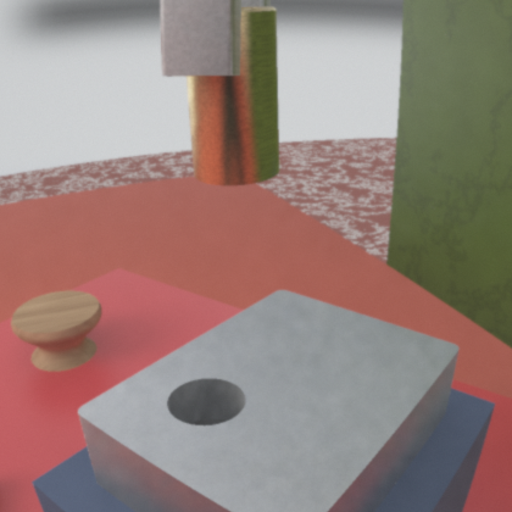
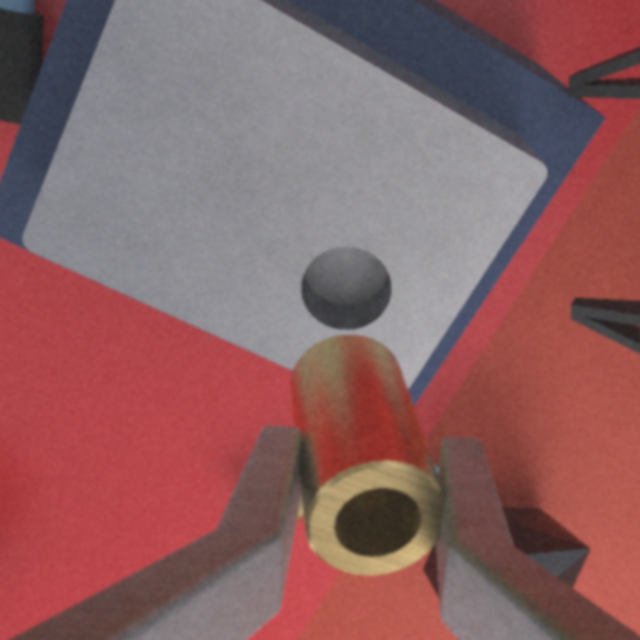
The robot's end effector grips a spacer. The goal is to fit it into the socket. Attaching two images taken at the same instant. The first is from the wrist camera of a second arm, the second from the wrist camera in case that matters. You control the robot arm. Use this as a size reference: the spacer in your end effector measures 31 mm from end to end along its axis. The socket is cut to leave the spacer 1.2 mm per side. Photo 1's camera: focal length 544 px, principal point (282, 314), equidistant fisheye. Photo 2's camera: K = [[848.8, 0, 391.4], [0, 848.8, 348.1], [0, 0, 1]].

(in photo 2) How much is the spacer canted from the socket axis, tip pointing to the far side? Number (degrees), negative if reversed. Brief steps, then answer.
Tip at (346, 384)
30 mm back along its center line: (376, 516)
If it were straight, that would be at (348, 515)
The difference has a component of 2.8 px to the far side
At about 6.89 px/mm, that's 2.8 / 6.89 = 0.4 mm
Its rear end leans asin(0.4 / 30) = 1° that way, so its tip points to the near side
So: -1
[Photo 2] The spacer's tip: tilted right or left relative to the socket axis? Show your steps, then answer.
Tip at (346, 384)
30 mm back along its center line: (376, 516)
If it were straight, that would be at (348, 515)
The difference has a component of 28.1 px right
At about 8.67 px/mm, that's 28.1 / 8.67 = 3.2 mm
Its rear end leans asin(3.2 / 30) = 6° that way, so its tip points left
So: left
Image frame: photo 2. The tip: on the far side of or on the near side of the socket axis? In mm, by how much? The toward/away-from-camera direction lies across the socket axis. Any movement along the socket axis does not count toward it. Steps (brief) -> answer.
Photo 2: tip at (346, 384), socket at (346, 289)
Photo 1: tip at (236, 171), socket at (206, 400)
Let g be the gap along the axis, d the offset away from photo 2's camera, and s the offset to the right in photo 2
s ≈ -0.3 mm
In photo 2 it looks 13.9 mm out along the axis: 0.4 g + 0.92 d = 13.9
In photo 1 it looks 43.0 mm out along the axis: 0.8 g + 0.17 d - 0.57 s = 43.0
Solving: g = 55.4 mm, d = -9.0 mm
So: near side, 9.0 mm
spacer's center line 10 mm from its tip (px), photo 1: (234, 121)
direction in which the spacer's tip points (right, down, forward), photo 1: [0.02, 0.83, 0.56]
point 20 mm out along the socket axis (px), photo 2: (347, 332)
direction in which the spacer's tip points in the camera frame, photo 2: [-0.16, -0.47, 0.87]
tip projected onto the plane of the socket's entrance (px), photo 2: (344, 249)
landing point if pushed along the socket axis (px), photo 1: (243, 403)
